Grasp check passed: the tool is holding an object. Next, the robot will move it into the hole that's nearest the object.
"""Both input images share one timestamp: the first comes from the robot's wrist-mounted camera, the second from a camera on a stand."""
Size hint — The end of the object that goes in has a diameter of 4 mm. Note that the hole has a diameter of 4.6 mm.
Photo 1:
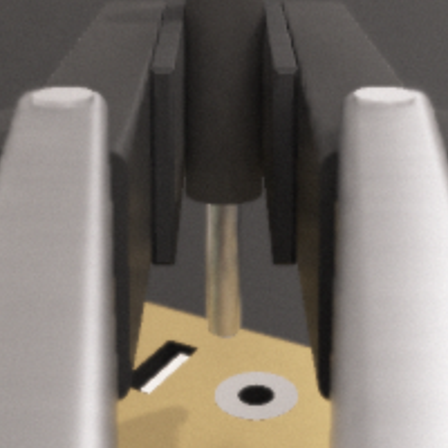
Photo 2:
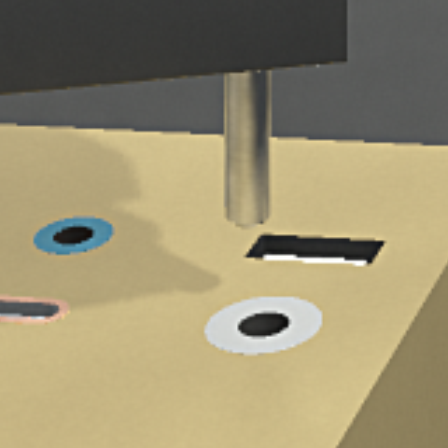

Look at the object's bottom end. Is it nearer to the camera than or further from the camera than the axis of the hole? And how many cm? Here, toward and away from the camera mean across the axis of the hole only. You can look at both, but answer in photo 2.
Further, 0.38 cm

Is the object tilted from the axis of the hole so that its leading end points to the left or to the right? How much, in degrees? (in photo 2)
Left, 6 degrees
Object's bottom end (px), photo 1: [224, 333]
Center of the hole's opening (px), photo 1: [256, 395]
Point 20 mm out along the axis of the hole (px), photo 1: [254, 248]
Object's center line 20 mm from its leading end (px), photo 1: [224, 176]
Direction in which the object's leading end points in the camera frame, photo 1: [0.00, 0.99, 0.15]
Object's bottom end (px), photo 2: [247, 220]
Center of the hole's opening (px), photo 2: [263, 324]
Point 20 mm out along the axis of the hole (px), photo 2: [238, 120]
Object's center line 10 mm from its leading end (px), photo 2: [247, 118]
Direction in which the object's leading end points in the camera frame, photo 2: [-0.05, 0.91, 0.40]
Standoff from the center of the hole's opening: 0.85 cm
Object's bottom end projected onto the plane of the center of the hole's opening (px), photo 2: [258, 305]
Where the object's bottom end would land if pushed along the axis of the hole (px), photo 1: [225, 394]

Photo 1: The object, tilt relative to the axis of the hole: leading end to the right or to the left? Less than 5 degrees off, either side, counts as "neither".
neither
